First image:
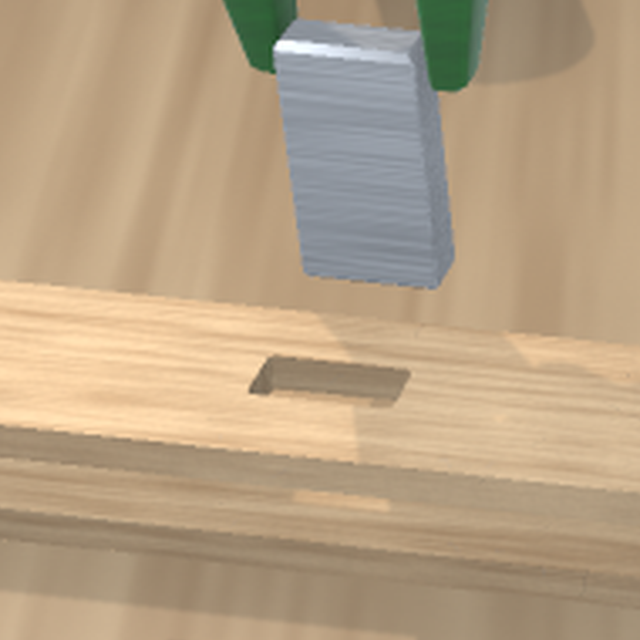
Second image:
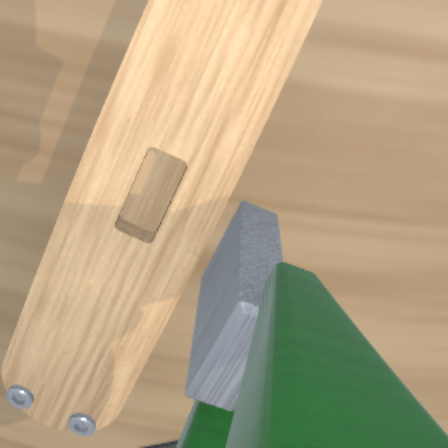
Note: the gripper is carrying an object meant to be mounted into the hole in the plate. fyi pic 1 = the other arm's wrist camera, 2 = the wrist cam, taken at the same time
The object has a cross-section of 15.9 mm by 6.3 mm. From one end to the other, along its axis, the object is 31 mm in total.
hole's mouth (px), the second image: (150, 196)
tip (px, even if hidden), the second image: (239, 245)
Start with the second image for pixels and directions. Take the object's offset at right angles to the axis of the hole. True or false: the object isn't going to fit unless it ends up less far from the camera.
True
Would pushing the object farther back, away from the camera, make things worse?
Yes
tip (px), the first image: (380, 271)
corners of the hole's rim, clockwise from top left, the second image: (149, 145), (189, 162), (151, 245), (113, 228)
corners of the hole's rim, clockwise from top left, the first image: (269, 355), (413, 370), (392, 409), (245, 393)
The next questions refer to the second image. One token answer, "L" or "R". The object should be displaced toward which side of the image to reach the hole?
L
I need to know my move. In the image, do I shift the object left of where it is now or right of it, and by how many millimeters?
Left of it, 15.4 mm
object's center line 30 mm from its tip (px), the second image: (235, 357)
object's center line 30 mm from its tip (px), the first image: (353, 46)
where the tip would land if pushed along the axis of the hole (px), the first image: (383, 296)
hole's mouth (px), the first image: (330, 381)
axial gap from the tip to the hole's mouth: 3.5 mm
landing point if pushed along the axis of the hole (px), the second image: (239, 236)
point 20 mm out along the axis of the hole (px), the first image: (310, 232)
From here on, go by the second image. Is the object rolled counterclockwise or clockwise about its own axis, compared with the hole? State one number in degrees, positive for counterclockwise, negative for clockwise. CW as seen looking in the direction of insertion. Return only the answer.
-1
